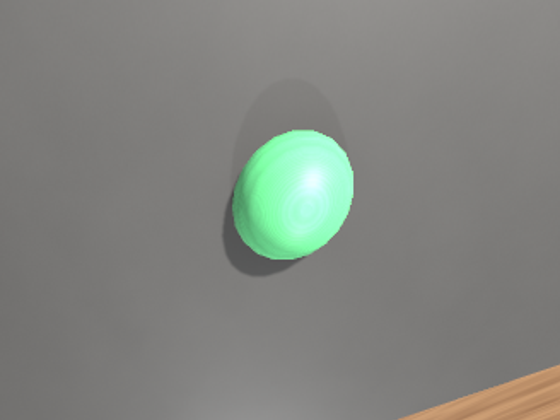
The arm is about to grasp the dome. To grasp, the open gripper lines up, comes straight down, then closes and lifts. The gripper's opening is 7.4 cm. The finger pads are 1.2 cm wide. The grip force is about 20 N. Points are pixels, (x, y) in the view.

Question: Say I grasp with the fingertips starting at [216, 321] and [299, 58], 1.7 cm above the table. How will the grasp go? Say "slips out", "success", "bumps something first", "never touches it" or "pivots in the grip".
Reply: never touches it
